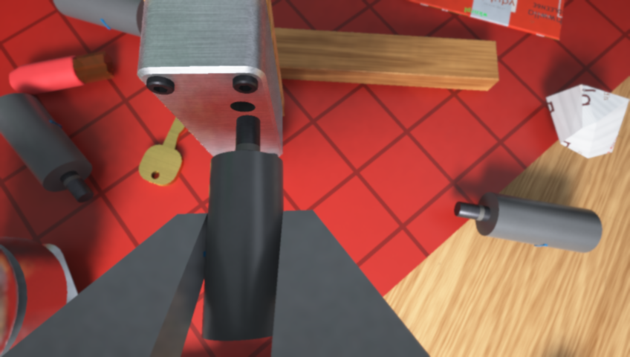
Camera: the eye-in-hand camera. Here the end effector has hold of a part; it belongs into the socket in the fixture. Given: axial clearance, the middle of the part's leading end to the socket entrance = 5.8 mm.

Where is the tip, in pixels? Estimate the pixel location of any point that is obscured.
[248, 120]

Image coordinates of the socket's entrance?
[242, 106]

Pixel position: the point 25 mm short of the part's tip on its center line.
[246, 202]

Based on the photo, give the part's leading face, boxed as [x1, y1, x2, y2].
[236, 114, 260, 125]

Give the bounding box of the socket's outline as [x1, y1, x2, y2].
[230, 101, 255, 112]

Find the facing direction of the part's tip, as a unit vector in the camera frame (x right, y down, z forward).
[-0.04, -0.96, 0.28]

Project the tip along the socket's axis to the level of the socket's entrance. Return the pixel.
[248, 102]

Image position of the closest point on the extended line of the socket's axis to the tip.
[242, 124]

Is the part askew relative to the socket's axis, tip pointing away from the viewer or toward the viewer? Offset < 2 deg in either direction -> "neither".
away

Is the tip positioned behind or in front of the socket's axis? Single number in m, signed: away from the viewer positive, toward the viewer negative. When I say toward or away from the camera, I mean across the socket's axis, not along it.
-0.0036

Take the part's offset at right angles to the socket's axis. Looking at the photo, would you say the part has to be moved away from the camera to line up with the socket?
Yes
